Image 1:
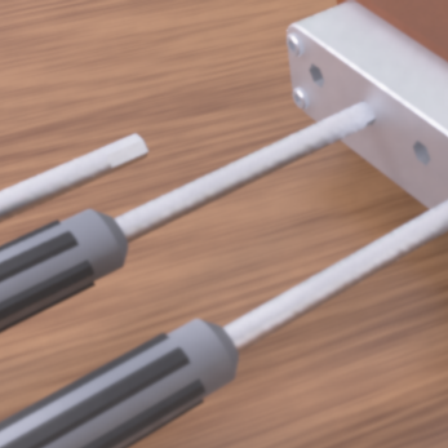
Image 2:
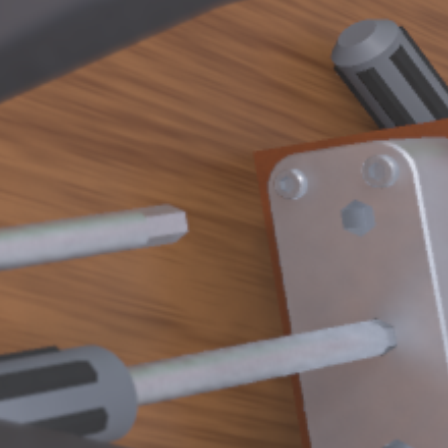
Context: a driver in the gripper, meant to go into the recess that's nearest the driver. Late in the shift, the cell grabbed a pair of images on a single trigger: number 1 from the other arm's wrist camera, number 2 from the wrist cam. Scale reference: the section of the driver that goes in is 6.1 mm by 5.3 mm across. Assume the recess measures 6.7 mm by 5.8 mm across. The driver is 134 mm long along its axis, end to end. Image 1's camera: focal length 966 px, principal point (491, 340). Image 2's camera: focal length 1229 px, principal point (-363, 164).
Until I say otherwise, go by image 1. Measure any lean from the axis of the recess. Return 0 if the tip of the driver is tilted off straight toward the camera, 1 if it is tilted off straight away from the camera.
1

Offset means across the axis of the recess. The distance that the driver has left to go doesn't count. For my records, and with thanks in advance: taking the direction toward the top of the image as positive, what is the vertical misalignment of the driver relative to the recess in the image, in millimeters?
+1.6 mm

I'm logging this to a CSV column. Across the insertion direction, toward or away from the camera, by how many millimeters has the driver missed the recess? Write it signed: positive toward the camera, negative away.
-2.0
